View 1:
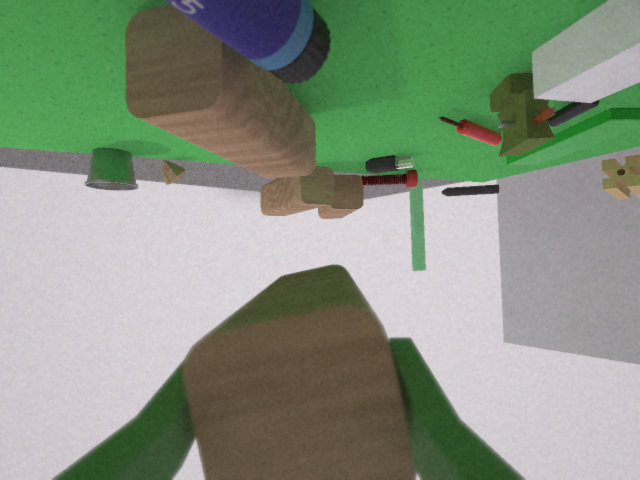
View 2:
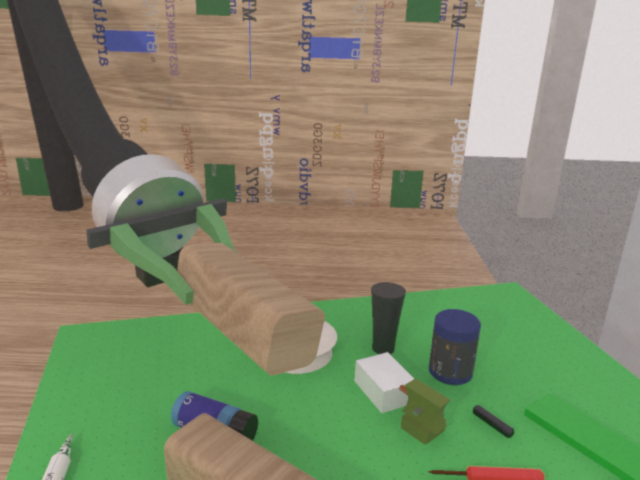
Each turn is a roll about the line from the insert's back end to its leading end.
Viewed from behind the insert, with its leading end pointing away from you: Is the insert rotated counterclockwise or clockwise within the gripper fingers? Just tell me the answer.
Counterclockwise
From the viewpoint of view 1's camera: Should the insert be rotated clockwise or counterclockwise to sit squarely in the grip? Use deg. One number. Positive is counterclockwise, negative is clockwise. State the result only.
-12.2
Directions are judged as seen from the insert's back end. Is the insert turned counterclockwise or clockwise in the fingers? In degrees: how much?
Counterclockwise, 12.2°
